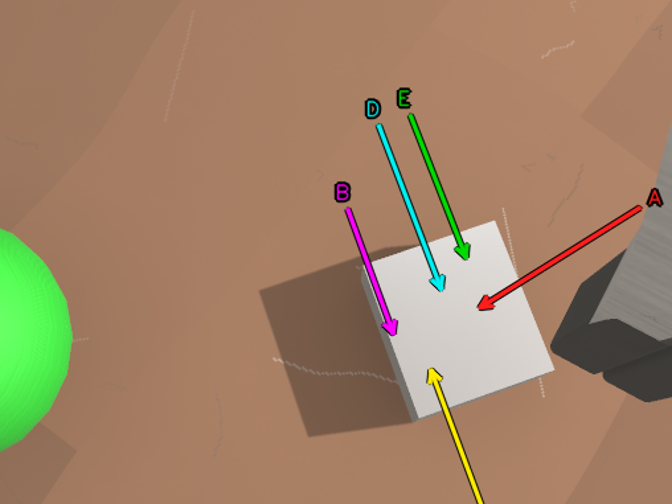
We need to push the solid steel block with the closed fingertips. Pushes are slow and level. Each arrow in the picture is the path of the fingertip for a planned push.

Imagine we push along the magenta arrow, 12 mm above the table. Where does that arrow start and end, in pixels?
From (348, 209) to (393, 333)

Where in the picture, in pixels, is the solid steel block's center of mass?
(453, 323)

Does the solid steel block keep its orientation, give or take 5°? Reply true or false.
false
